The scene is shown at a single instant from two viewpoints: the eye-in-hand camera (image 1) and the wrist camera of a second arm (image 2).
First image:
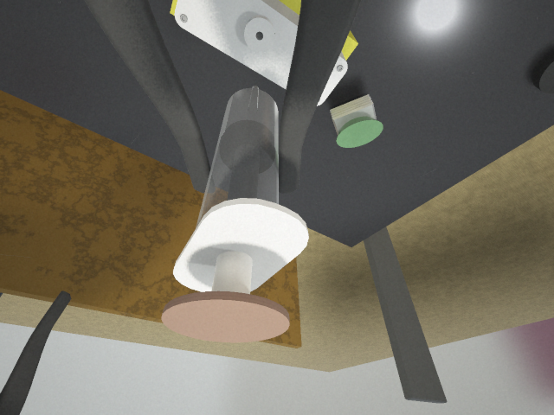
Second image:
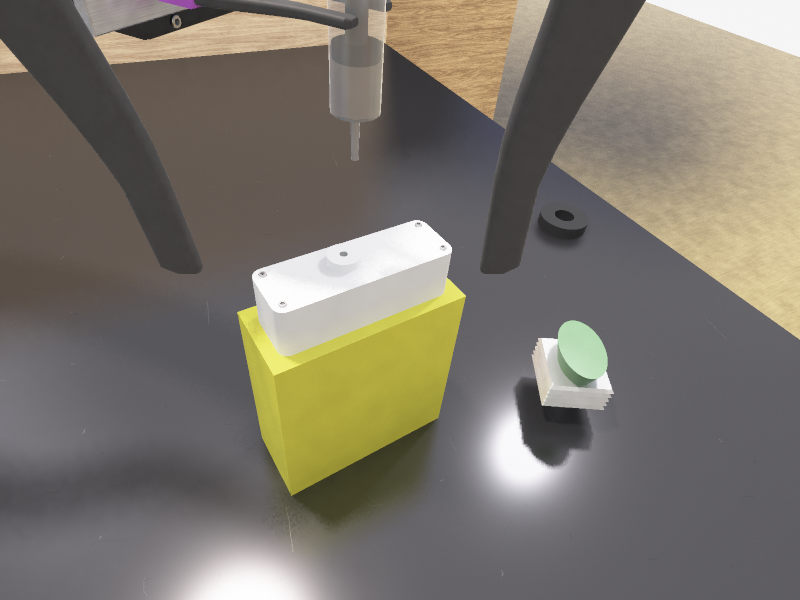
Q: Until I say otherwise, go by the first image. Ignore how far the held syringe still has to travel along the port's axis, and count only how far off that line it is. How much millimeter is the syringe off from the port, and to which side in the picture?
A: 1 mm to the right

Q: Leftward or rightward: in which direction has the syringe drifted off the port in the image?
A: Rightward

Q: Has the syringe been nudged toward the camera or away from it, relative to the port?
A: Away from it
